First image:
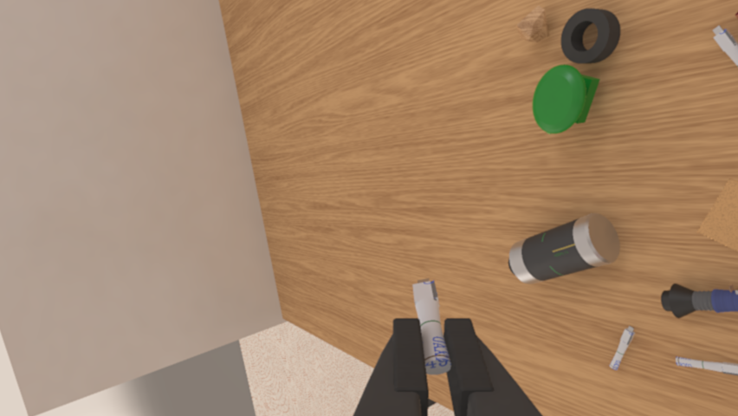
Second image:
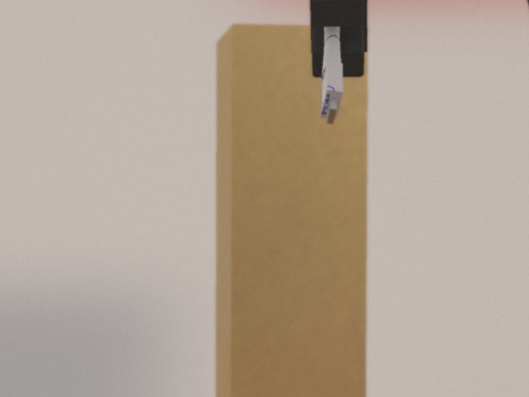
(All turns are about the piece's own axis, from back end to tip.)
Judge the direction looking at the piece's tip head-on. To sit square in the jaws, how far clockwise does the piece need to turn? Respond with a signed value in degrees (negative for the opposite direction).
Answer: -12
